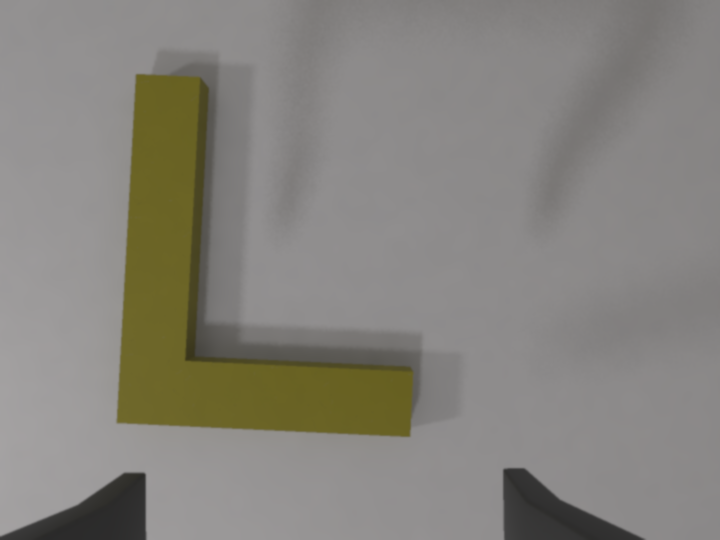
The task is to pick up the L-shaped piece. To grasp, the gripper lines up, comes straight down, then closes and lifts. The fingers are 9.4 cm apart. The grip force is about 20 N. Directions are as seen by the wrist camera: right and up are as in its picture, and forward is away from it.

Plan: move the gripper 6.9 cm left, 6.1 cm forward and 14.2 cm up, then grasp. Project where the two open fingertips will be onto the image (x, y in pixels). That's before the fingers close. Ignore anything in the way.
[47, 71] and [282, 69]

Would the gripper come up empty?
No.
